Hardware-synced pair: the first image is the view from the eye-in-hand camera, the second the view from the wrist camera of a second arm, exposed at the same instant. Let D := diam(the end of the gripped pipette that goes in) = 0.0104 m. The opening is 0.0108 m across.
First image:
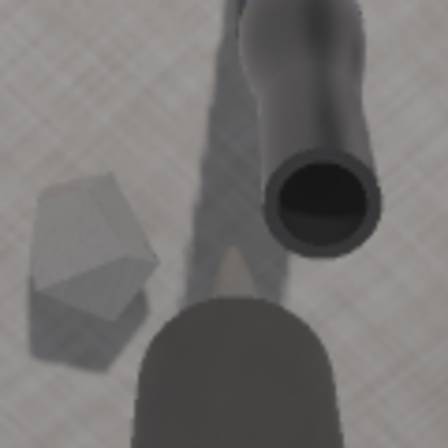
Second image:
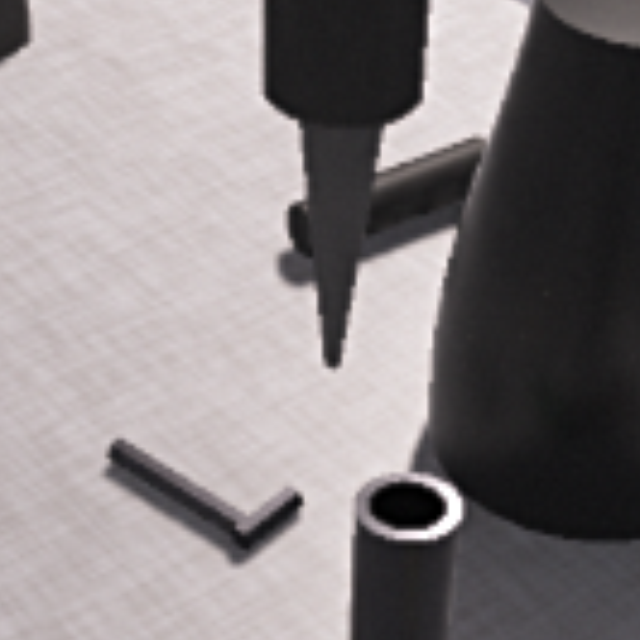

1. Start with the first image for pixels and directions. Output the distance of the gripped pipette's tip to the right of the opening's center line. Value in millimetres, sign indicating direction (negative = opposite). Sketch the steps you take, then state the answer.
Tip at (232, 255), opening at (322, 204)
Gap along the axis ≈ 20.2 mm
Pushed straight in, it lands at (232, 189)
Its miss has a component of 88.3 px left
Scale that way ≈ 8.32 px/mm
Offset = 88.3 / 8.32 = 10.6 mm
So: -10.6
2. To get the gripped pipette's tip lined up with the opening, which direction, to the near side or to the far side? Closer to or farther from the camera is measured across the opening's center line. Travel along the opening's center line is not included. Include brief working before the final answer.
The first image: tip at (232, 255), opening at (322, 204)
The second image: tip at (332, 365), opening at (408, 505)
Let g be the gap along the axis, d the offset away from the first image's camera, and s the offset to the right in the first image
s ≈ -10.6 mm
In the first image it looks 4.4 mm out along the axis: 0.37 g + 0.93 d + 0.06 s = 4.4
In the second image it looks 17.2 mm out along the axis: 0.78 g - 0.62 d + 0.03 s = 17.2
Solving: g = 20.3 mm, d = -2.7 mm
So: Far side
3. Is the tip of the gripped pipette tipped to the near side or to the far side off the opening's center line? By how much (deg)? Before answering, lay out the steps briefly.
If it were straight, the gripped pipette would be seen about 23° from end-on
It's seen about 20° from end-on
Its back end leans 23 - 20 = 3° to the near side, so its tip points to the far side
So: 3° to the far side
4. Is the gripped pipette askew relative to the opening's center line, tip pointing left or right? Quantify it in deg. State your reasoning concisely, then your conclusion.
Tip at (232, 255)
30 mm back along its center line: (235, 365)
If it were straight, that would be at (232, 380)
The difference has a component of 3.7 px right
At about 10.6 px/mm, that's 3.7 / 10.6 = 0.3 mm
Its back end leans asin(0.3 / 30) = 1° that way, so its tip points left
So: 1° left
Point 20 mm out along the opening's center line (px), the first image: (330, 271)
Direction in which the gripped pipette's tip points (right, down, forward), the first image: [0.02, -0.23, 0.97]
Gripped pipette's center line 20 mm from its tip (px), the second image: (337, 219)
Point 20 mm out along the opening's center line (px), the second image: (416, 381)
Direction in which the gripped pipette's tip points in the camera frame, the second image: [-0.04, 0.78, 0.62]
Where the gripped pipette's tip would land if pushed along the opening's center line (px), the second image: (329, 490)
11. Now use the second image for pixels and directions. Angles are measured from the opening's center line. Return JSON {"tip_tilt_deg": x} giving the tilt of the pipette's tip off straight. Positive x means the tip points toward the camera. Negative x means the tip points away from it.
{"tip_tilt_deg": 3}
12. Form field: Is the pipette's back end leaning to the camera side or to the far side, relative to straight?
The back end leans 3° to the far side.
